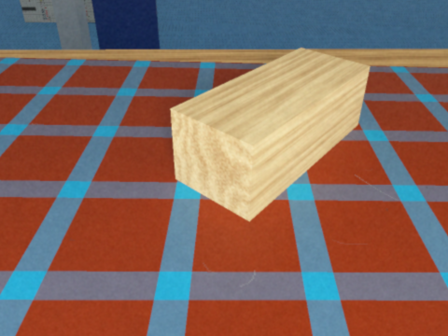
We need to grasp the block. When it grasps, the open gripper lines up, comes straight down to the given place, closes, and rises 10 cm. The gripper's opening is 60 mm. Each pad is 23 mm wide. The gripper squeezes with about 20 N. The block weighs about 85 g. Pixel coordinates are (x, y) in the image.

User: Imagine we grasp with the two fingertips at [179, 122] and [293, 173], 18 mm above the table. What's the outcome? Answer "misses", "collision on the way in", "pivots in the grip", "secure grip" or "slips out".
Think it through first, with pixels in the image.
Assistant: Way in: clear.
The fingers overlap it by 17 mm from their tips.
Width at the pads: 40 mm
Once gripped, the pads press on it head-on.
Weight: about 85 g
Center of mass: [280, 118], 35 mm horizontally from the middle of where it's gripped
The pads can hold that.
Answer: secure grip
